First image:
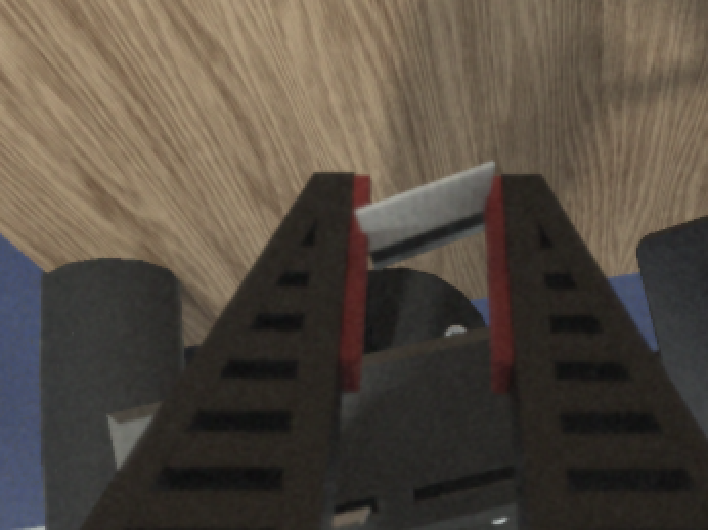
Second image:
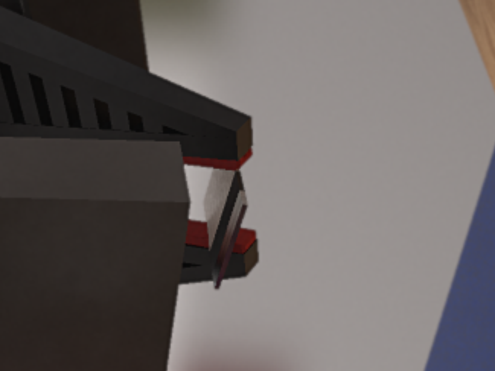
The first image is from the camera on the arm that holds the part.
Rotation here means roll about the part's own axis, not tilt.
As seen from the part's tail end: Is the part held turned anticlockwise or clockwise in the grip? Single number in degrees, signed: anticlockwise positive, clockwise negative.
20.8

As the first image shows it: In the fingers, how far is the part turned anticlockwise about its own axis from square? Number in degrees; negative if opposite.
20.8

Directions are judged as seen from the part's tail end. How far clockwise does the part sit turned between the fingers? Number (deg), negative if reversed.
-20.8

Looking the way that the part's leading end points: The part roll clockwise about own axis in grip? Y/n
no
